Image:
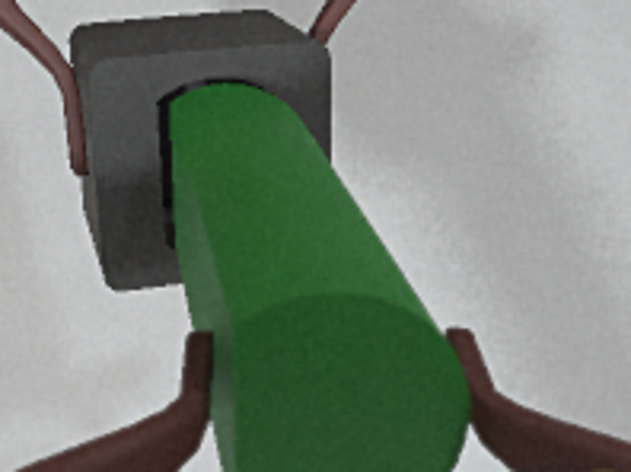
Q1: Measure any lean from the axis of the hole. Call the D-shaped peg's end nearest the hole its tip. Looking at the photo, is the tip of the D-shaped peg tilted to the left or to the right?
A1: To the right.
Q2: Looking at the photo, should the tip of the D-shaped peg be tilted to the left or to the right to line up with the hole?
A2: To the left.
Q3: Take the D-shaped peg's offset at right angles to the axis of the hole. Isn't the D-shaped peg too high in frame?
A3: Yes
